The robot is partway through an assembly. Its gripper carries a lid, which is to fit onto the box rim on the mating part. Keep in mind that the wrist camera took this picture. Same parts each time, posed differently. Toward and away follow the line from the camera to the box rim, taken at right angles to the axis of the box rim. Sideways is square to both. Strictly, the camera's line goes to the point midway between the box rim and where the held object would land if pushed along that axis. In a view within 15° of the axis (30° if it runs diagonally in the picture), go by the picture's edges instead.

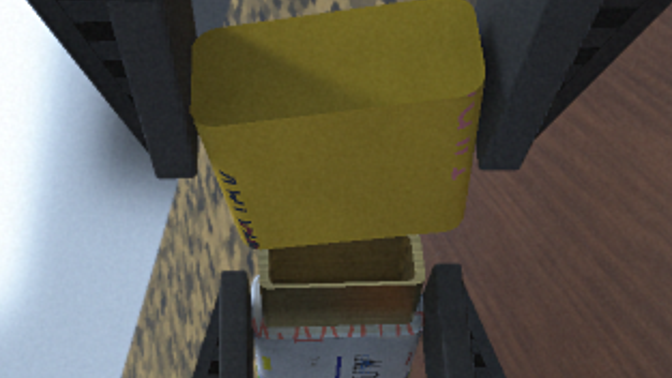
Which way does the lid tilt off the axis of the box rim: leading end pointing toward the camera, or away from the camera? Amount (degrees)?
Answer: away, 6°
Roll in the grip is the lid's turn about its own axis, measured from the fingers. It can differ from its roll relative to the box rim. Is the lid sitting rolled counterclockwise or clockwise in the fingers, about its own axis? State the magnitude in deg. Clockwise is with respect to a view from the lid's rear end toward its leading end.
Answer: 0°
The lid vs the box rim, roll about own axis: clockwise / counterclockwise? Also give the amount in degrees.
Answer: 0°
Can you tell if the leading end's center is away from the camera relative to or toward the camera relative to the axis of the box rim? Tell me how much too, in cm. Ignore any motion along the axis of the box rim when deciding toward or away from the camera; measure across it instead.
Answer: toward, 0.51 cm
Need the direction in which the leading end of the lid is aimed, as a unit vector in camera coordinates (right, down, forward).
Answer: [0.16, 0.39, 0.91]
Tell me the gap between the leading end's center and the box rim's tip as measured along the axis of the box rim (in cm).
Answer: 2.60 cm

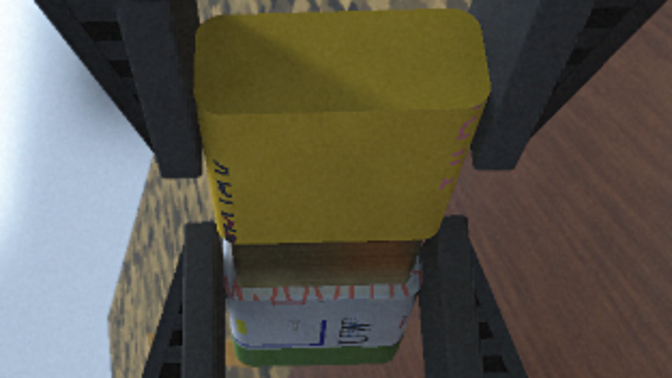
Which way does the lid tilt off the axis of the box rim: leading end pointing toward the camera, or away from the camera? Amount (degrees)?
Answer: 0°
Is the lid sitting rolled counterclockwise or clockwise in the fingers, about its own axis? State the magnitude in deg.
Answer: 0°
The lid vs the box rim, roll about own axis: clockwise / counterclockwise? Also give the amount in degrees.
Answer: 0°
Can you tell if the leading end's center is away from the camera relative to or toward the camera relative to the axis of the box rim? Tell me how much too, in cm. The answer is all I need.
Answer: 0.00 cm
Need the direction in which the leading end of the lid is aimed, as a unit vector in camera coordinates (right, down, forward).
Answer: [0.02, 0.40, 0.92]
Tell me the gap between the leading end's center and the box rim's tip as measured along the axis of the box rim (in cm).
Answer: 0.31 cm

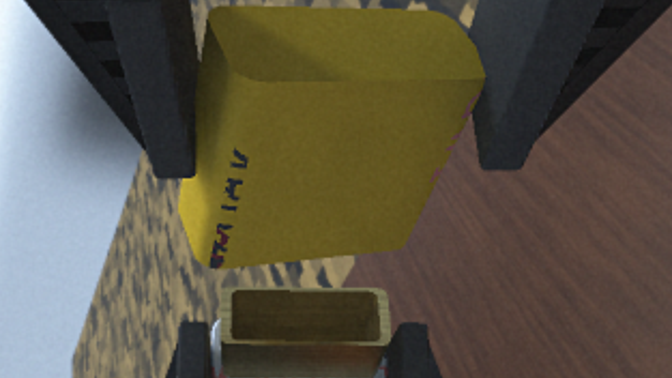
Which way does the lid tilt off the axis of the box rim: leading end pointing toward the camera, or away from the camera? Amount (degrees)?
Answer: toward, 13°
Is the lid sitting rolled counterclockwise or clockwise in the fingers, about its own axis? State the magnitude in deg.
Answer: counterclockwise, 18°
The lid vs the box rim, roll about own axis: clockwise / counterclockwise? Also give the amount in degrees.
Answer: counterclockwise, 17°
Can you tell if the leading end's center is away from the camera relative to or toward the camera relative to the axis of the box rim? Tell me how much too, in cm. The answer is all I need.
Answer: away, 0.16 cm
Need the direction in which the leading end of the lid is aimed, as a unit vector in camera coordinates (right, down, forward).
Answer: [-0.21, 0.62, 0.76]
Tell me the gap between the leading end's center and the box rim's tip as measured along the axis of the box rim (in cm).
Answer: 2.77 cm

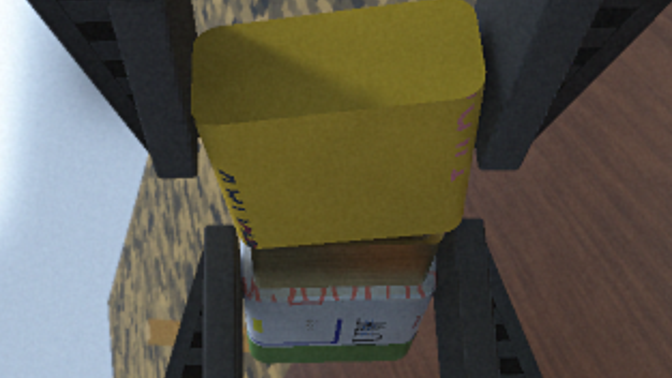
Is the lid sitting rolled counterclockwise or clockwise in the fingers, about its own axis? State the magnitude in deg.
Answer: 0°
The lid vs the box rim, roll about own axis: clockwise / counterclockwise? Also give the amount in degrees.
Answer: 0°
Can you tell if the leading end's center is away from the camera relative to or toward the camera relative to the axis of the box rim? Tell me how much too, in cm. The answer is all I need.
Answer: toward, 0.01 cm
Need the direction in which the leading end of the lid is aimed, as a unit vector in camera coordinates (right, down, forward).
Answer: [0.15, 0.39, 0.91]
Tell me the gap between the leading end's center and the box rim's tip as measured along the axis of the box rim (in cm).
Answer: 0.49 cm

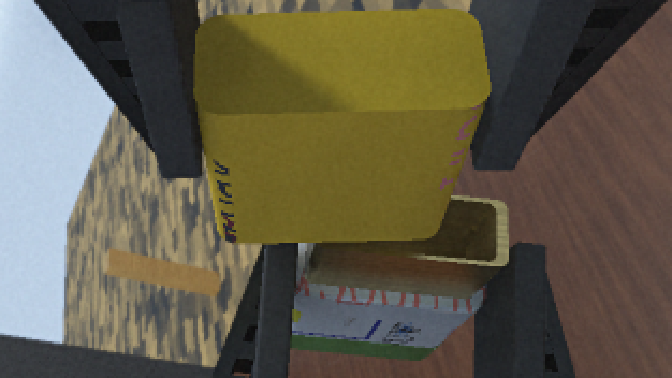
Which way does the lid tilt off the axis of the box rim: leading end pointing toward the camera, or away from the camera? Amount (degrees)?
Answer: toward, 3°
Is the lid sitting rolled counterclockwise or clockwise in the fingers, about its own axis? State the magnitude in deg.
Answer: 0°
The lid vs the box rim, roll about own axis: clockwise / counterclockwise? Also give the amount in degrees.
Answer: counterclockwise, 5°
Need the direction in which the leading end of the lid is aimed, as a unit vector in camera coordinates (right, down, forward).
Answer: [0.02, 0.40, 0.92]
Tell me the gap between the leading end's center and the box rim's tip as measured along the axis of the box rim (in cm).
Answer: 0.24 cm

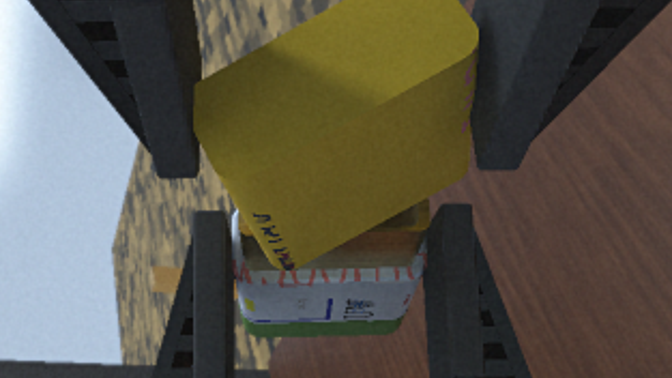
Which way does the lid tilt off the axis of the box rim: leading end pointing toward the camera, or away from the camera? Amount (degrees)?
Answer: away, 3°
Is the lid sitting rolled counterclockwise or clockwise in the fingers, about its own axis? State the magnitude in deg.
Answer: counterclockwise, 25°
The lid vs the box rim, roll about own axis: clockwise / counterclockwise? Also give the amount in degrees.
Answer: counterclockwise, 25°
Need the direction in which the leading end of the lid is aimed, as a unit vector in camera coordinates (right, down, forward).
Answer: [0.21, 0.29, 0.93]
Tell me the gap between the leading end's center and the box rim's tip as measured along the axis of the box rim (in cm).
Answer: 0.46 cm

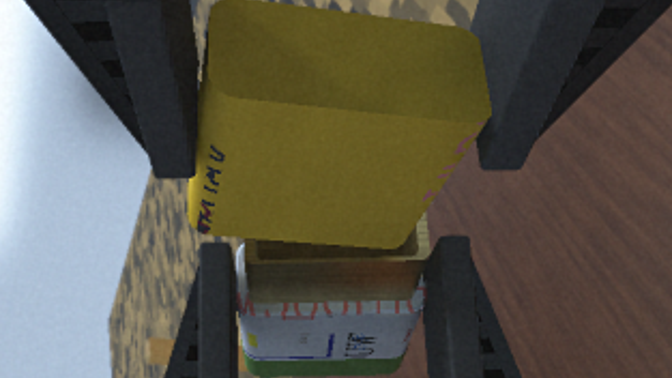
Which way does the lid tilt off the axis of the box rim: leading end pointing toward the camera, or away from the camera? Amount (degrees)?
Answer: toward, 2°
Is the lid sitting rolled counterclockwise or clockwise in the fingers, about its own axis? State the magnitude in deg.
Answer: 0°
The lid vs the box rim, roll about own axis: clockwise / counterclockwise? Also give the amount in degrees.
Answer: 0°
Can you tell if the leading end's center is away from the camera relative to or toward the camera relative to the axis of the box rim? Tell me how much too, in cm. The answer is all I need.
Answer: toward, 0.09 cm
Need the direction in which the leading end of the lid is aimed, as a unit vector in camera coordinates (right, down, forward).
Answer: [-0.18, 0.40, 0.90]
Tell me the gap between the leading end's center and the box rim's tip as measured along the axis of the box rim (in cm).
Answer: 1.04 cm

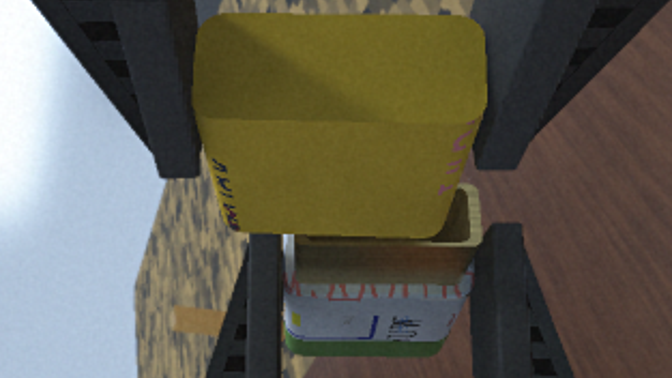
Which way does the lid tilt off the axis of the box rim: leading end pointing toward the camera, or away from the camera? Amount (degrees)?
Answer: away, 3°
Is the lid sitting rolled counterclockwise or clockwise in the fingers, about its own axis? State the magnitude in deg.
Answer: clockwise, 5°
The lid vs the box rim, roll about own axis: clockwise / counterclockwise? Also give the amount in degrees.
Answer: clockwise, 2°
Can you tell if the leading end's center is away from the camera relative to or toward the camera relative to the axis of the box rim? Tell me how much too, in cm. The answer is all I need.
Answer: toward, 0.22 cm
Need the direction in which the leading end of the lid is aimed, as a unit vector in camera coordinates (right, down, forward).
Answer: [0.06, 0.33, 0.94]
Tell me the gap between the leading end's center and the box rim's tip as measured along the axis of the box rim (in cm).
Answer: 0.86 cm
